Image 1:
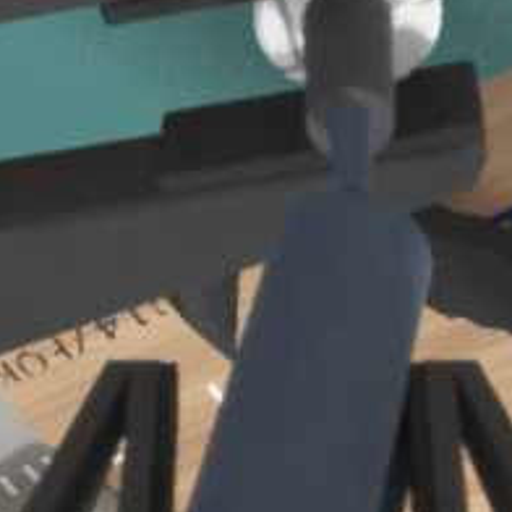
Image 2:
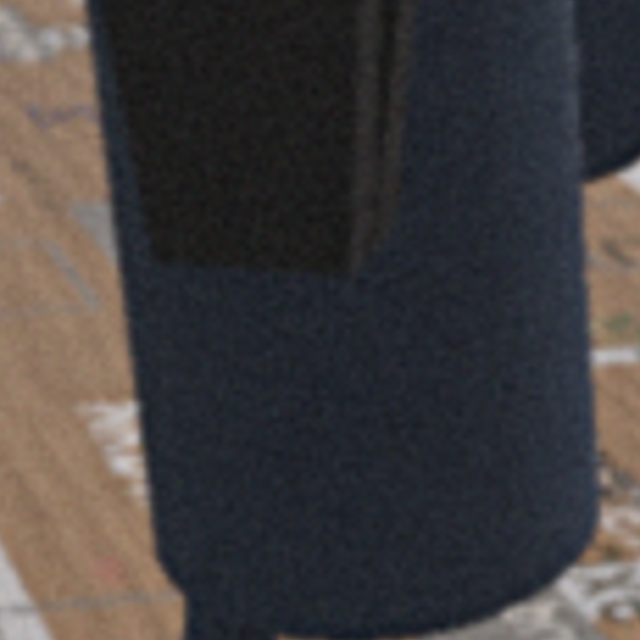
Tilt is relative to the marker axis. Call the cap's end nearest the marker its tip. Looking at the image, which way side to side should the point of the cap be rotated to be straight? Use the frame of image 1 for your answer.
Left

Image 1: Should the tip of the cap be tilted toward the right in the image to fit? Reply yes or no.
no

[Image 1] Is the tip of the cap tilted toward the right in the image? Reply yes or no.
yes

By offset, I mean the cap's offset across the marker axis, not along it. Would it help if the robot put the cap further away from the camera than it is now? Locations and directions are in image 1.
No

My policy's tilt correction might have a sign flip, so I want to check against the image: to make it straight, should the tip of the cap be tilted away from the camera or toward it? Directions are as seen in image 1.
The tip should be tilted toward the camera.

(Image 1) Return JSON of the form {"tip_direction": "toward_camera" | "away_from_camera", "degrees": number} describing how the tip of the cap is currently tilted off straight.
{"tip_direction": "away_from_camera", "degrees": 3}
